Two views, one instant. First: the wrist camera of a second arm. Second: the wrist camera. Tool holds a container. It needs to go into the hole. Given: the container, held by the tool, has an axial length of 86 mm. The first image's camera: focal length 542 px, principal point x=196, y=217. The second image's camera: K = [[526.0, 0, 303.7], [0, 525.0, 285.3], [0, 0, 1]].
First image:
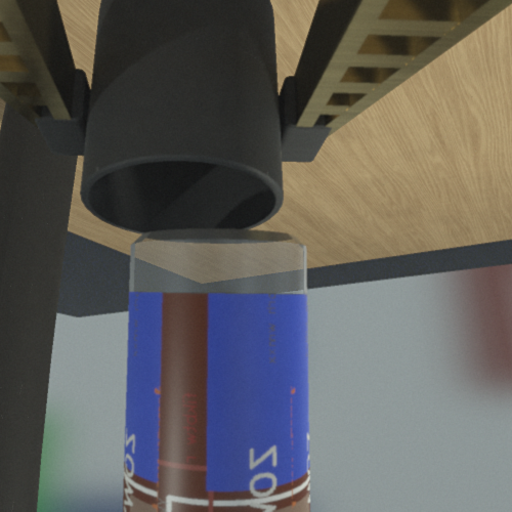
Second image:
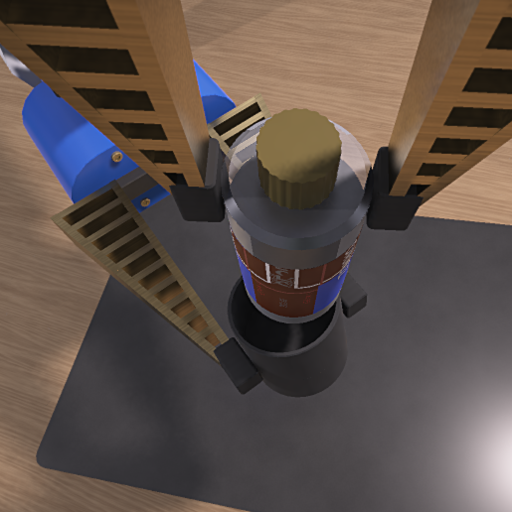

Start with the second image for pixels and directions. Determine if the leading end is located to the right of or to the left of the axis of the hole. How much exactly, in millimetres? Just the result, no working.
right, 6.3 mm
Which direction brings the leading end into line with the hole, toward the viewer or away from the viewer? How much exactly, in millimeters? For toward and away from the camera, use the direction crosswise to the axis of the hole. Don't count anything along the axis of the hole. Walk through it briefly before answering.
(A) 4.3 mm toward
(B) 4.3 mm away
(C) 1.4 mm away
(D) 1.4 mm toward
The second image: leading end at x=293, y=277, hole at x=283, y=302
The first image: leading end at x=218, y=237, hole at x=182, y=204
Let g be the gap along the axis, d the offset away from the second image's camera, and s the offset to the right in the second image
s ≈ 6.3 mm
In the second image it looks 7.3 mm out along the axis: 0.48 g + 0.88 d - 0.03 s = 7.3
In the first image it looks 6.3 mm out along the axis: 0.92 g - 0.38 d + 0.13 s = 6.3
Solving: g = 7.7 mm, d = 4.3 mm
Answer: A
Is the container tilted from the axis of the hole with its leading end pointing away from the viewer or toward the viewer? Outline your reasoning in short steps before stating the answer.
If it were straight, the container would be seen about 31° from end-on
It's seen about 18° from end-on
Its back end leans 31 - 18 = 13° toward the viewer, so its leading end points away from the viewer
Answer: away
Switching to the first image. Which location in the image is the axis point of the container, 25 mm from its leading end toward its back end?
x=217, y=364
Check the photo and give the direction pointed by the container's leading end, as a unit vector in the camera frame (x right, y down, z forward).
[0.01, -0.99, 0.13]
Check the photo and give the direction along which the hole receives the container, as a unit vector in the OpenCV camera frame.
[0.01, -0.93, 0.38]
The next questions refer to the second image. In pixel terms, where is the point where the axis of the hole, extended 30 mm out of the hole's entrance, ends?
x=267, y=260
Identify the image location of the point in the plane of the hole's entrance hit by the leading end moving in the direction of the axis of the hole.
x=296, y=287
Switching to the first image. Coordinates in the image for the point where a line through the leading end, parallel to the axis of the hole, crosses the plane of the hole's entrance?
x=218, y=201
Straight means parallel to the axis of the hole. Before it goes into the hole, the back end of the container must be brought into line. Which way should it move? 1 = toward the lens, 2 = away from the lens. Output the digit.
1
